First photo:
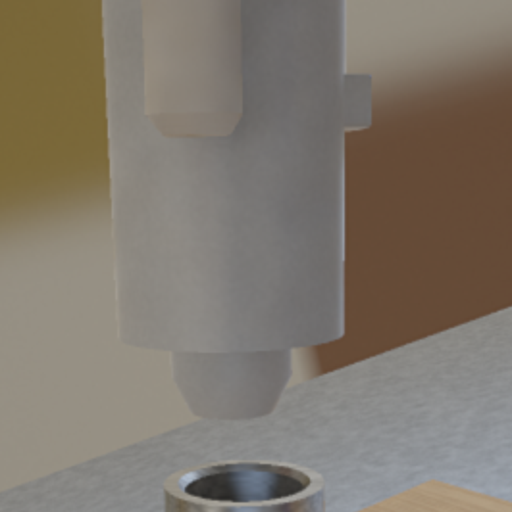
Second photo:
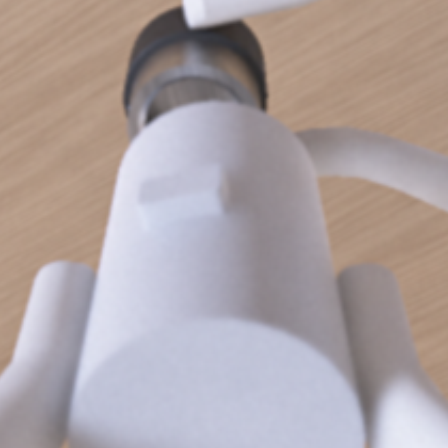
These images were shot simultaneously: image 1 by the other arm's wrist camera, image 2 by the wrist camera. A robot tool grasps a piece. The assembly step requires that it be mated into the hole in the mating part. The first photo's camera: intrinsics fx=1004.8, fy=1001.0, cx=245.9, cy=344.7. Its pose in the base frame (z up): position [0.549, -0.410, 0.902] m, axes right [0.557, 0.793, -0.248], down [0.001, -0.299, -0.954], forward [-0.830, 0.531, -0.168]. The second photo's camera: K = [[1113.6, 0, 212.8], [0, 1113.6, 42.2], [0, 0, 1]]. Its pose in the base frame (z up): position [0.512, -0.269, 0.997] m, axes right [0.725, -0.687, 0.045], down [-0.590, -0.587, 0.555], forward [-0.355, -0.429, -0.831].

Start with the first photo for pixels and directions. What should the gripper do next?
Move the piece 1.3 mm to the right and 3.4 mm away from the viewer. Then guide it straight in.
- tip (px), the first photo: (232, 410)
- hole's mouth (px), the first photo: (244, 481)
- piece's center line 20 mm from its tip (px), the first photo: (229, 247)
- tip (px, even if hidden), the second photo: (217, 161)
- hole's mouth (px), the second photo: (194, 127)
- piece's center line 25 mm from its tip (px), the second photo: (216, 254)
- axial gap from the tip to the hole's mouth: 10.1 mm
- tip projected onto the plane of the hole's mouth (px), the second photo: (217, 131)
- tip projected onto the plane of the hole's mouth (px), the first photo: (234, 489)
